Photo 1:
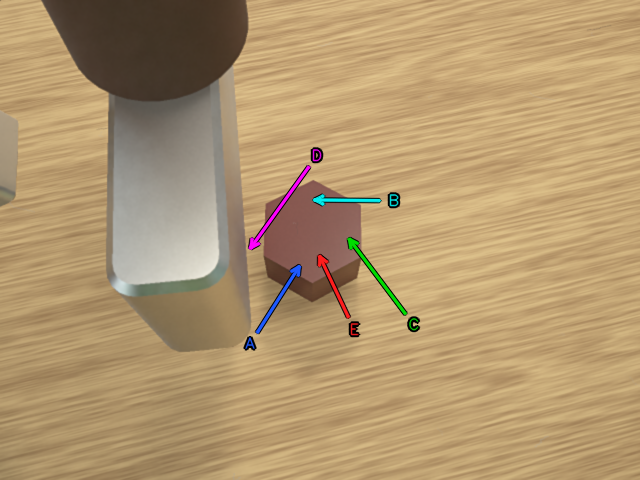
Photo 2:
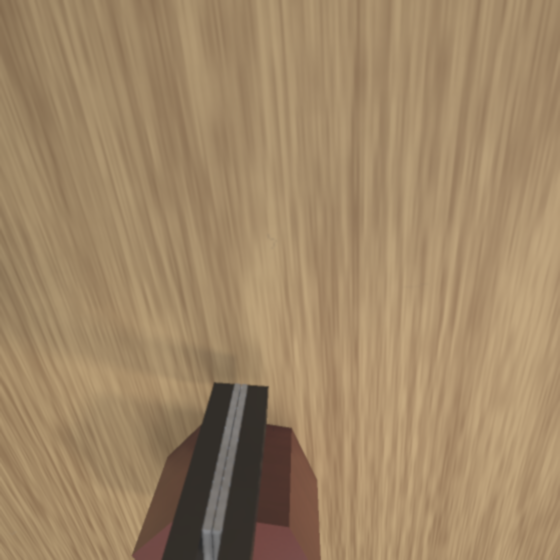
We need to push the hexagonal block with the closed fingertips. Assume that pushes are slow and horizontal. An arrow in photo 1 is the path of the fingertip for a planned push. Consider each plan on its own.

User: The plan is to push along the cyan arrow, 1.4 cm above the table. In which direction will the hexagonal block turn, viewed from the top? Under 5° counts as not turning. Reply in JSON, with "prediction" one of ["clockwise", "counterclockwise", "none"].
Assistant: {"prediction": "counterclockwise"}

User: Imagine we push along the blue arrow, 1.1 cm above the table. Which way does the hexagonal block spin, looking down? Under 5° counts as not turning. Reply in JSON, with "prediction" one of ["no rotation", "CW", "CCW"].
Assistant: {"prediction": "no rotation"}

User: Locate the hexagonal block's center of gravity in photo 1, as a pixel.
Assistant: (312, 242)
